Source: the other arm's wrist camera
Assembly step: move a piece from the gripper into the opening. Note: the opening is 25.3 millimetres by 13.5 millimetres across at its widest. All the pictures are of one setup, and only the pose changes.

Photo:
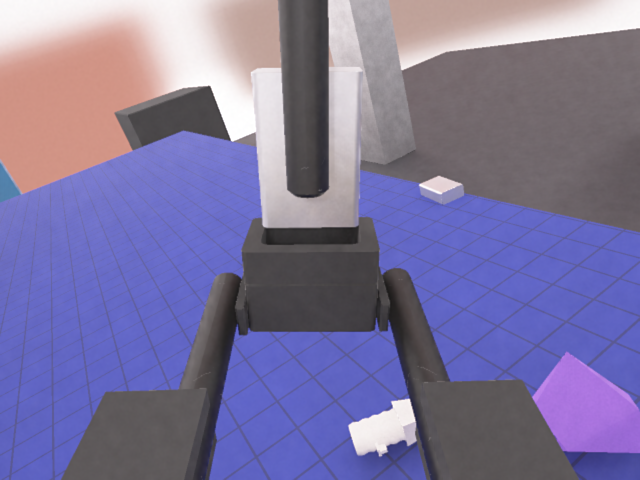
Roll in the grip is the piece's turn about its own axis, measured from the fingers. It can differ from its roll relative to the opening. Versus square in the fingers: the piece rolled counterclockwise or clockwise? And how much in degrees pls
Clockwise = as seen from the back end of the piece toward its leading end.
0.0°
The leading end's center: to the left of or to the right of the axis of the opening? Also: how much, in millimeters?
0 mm
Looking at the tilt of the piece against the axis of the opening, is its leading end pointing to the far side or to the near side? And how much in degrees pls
0.0°
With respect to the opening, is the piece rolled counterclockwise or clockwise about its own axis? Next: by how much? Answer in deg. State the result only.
0.0°
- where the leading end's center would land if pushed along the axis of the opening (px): (311, 233)
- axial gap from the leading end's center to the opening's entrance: 4 mm

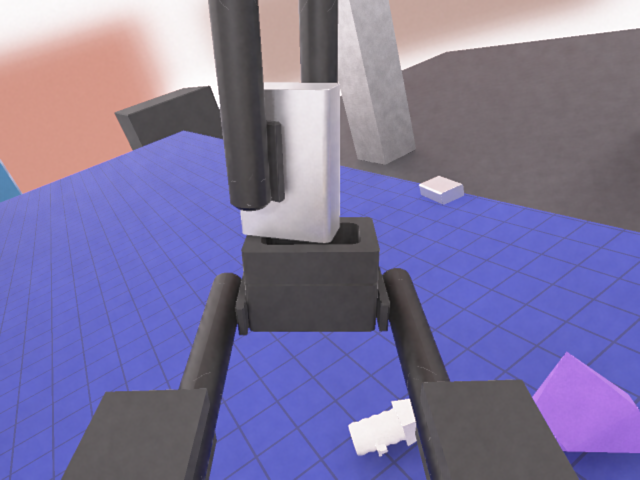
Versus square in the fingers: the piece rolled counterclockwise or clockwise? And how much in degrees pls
17.5° counterclockwise
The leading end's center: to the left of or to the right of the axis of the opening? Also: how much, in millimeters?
5 mm left
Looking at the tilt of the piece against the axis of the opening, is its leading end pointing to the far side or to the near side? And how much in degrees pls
0.2° to the far side
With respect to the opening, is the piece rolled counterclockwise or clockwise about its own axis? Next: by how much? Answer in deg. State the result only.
15.2° clockwise
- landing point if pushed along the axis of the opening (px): (291, 232)
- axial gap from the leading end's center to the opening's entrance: 1 mm

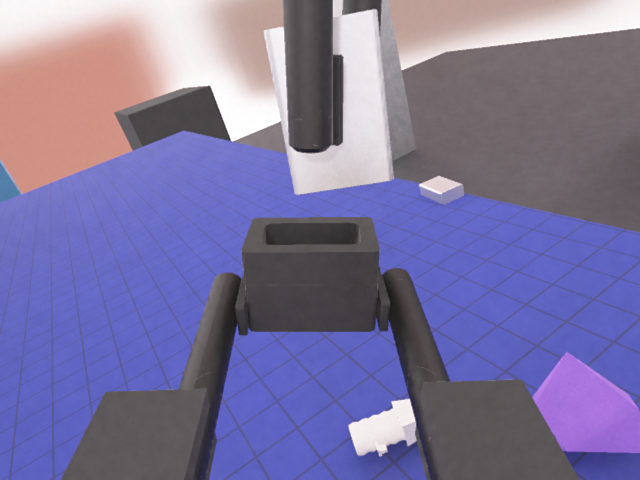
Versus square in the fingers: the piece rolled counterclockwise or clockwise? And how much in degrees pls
22.4° counterclockwise
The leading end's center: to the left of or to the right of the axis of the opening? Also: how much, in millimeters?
8 mm right
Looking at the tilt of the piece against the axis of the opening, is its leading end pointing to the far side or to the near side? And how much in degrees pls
4.0° to the near side
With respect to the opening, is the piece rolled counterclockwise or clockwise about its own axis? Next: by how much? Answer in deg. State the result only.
1.1° clockwise
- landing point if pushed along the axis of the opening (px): (342, 233)
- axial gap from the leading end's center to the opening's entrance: 14 mm

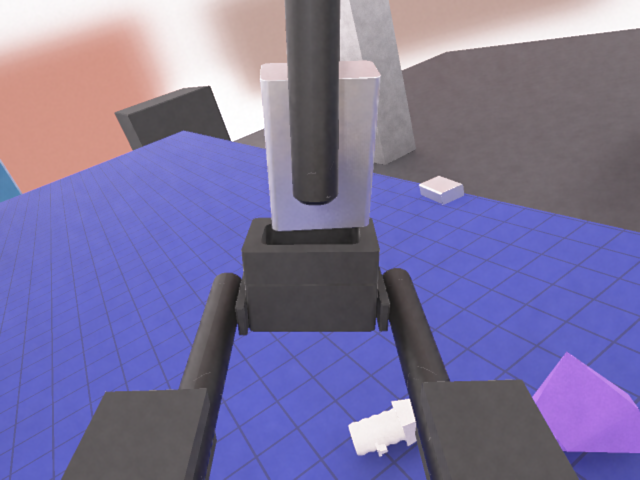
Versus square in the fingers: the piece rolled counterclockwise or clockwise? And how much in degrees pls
7.4° counterclockwise
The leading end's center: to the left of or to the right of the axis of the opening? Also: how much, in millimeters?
2 mm right
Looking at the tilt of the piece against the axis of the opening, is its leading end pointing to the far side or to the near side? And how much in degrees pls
11.4° to the far side
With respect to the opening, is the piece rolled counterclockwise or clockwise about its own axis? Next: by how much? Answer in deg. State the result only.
5.1° counterclockwise
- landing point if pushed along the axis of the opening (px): (319, 234)
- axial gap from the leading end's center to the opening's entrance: 5 mm

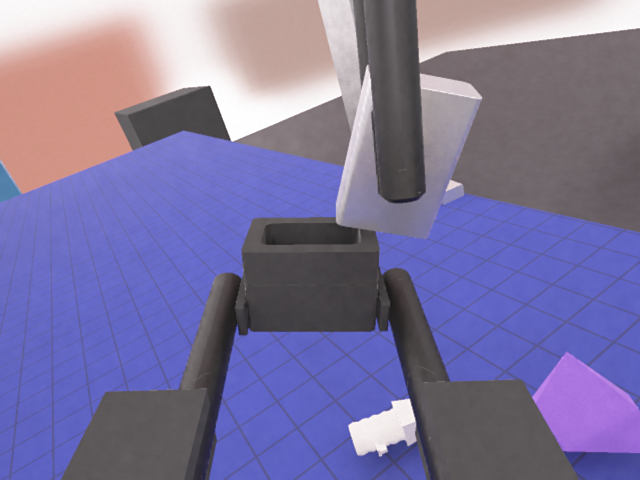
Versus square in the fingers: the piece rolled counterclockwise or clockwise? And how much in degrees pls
2.5° counterclockwise
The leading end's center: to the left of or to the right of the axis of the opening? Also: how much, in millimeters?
18 mm right
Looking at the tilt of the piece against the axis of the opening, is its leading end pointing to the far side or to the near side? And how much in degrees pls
9.0° to the far side
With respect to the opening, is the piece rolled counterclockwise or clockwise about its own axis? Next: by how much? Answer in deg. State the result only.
0.4° clockwise
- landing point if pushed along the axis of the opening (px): (380, 230)
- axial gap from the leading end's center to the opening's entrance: 3 mm
